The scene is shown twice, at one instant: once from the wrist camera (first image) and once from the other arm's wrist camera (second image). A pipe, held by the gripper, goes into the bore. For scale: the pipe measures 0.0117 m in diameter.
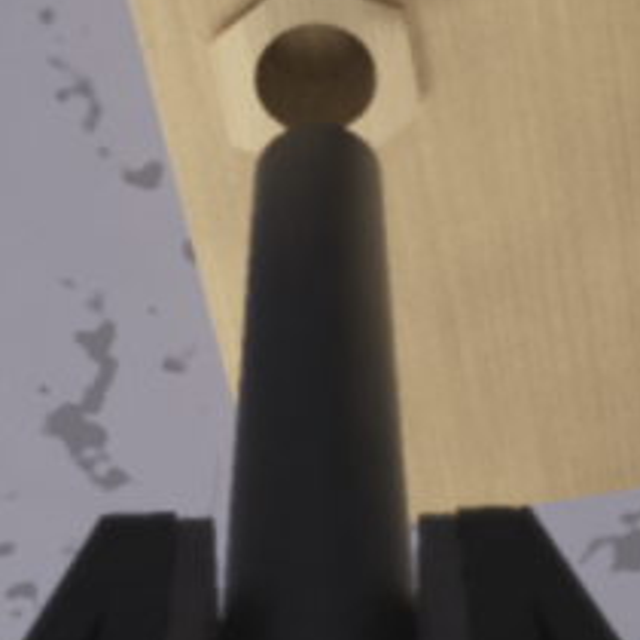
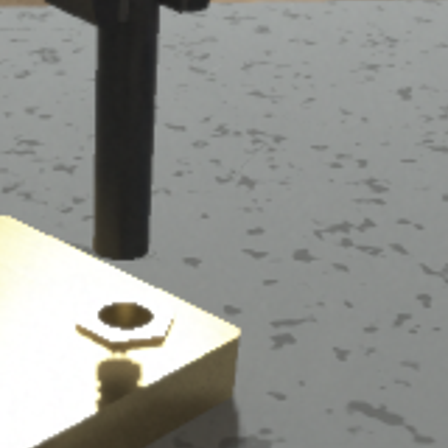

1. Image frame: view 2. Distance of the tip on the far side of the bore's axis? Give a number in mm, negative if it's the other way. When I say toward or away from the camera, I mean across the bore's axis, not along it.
+2.0

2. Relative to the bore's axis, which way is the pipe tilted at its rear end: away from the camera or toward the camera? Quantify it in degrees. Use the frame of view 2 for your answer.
Away, 1°

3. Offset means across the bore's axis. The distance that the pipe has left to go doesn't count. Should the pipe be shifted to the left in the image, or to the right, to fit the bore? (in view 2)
It should be shifted to the right.

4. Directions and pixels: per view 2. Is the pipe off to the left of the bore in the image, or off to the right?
It's off to the left.
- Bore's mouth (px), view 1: (315,79)
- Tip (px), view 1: (317,179)
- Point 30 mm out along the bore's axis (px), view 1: (320,250)
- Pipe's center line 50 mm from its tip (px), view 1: (319,632)
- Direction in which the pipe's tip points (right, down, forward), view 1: [0.00, -0.42, 0.91]
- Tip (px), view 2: (120,248)
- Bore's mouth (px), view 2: (125,315)
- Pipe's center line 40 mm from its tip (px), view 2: (127,54)
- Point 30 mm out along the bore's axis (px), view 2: (130,184)
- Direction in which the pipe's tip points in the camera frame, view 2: [-0.04, 0.83, 0.55]
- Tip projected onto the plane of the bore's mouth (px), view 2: (118,310)
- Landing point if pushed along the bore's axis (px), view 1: (315,102)
